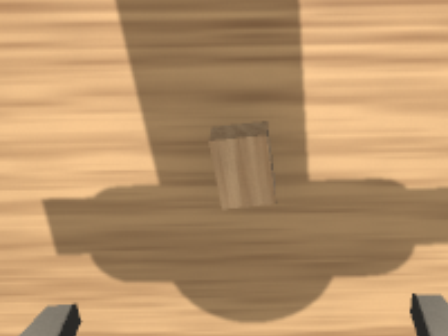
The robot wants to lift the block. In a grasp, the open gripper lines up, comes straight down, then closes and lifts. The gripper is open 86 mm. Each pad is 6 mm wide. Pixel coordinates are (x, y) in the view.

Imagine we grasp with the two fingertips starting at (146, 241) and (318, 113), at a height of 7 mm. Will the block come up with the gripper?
Yes
